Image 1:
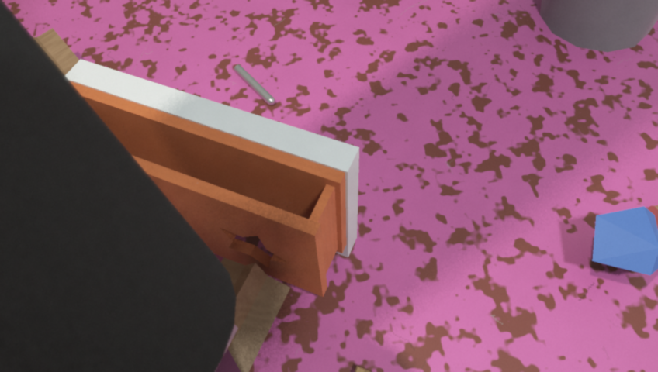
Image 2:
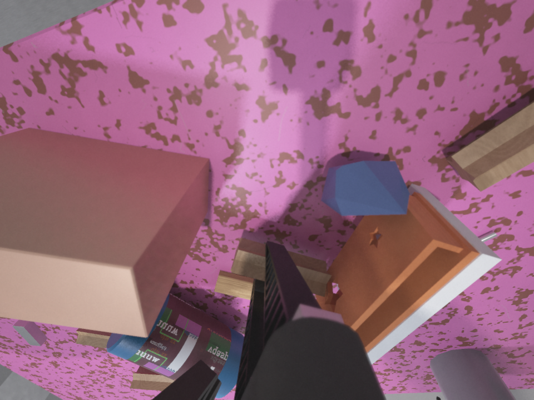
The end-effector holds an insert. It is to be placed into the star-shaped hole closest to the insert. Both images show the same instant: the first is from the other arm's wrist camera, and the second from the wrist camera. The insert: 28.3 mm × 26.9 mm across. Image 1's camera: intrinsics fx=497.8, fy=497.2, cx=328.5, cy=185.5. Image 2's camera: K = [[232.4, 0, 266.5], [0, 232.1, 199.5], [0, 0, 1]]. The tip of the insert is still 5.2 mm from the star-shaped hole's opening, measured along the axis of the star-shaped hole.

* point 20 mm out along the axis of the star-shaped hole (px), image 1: [226, 296]
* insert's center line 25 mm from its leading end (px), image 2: [294, 271]
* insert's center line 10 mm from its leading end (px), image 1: [245, 299]

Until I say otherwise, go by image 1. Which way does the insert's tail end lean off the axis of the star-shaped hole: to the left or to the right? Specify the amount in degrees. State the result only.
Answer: 0 degrees
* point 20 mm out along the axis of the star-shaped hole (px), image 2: [308, 286]
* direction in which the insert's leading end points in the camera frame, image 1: [0.40, -0.79, 0.47]

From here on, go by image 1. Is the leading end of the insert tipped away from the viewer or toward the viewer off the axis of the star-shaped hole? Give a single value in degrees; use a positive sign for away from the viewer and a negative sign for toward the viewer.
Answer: 0

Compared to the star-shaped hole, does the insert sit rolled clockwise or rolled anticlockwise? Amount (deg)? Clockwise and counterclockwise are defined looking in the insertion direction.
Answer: 11 degrees anticlockwise
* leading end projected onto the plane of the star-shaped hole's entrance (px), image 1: [263, 264]
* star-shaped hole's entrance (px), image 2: [333, 293]
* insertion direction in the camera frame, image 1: [0.39, -0.79, 0.48]
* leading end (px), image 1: [257, 276]

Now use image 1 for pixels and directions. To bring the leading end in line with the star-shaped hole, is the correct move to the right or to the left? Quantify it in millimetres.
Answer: 6.6 mm left

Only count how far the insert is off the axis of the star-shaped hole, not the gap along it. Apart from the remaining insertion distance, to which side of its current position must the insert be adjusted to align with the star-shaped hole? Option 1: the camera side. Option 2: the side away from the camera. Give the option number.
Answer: 1

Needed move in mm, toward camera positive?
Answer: 11.4 mm
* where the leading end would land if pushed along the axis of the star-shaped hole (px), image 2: [328, 281]
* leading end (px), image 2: [322, 279]
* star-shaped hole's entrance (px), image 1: [252, 248]

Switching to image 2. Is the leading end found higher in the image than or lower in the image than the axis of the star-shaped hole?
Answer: higher

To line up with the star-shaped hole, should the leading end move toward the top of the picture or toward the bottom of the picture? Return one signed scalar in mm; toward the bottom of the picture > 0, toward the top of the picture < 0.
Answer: +7.9
